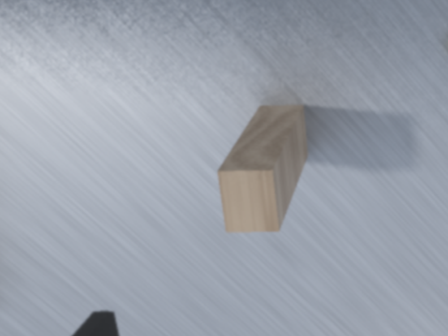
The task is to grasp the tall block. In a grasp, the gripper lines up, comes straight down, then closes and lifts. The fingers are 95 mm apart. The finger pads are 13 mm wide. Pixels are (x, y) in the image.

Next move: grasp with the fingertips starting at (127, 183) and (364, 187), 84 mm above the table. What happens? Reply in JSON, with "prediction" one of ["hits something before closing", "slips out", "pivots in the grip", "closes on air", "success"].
{"prediction": "closes on air"}
